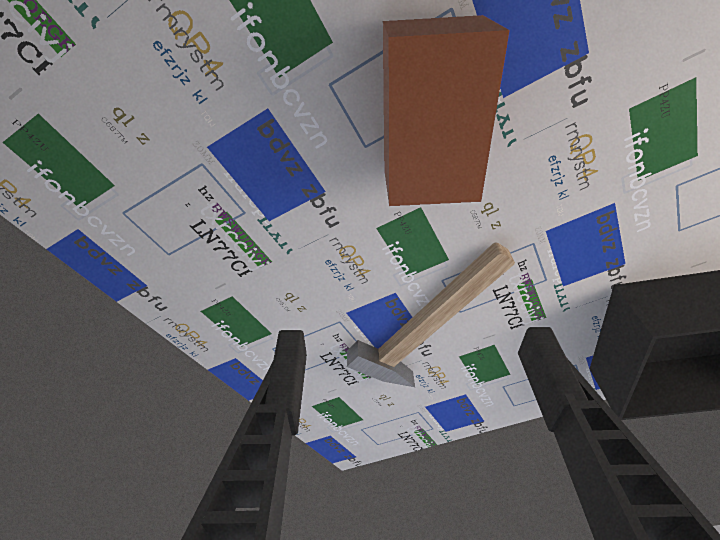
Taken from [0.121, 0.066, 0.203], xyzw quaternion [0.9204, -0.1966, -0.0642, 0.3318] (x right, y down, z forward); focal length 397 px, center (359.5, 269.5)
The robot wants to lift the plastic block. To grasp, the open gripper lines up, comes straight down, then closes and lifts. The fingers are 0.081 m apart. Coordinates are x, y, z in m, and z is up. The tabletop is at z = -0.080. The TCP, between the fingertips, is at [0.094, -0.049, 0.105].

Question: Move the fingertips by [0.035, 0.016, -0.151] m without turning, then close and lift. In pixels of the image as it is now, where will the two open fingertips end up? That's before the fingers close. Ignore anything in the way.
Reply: [366, 123] and [496, 122]

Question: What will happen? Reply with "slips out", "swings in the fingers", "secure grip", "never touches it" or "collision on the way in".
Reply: secure grip
